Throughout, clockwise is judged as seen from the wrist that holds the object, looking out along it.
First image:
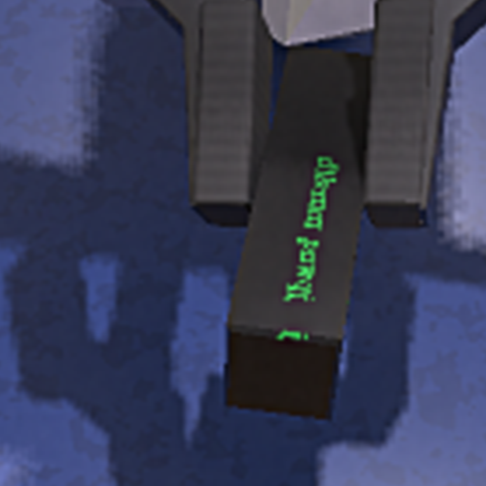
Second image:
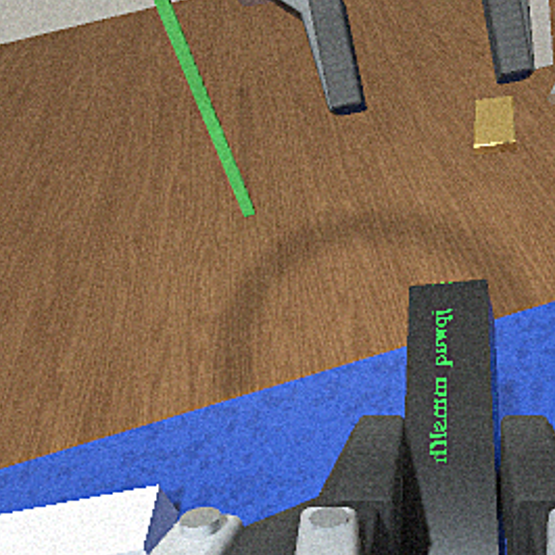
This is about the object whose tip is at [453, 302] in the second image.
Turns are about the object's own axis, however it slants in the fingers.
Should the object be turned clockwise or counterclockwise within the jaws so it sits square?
clockwise
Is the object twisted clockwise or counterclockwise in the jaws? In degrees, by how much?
counterclockwise, 8°
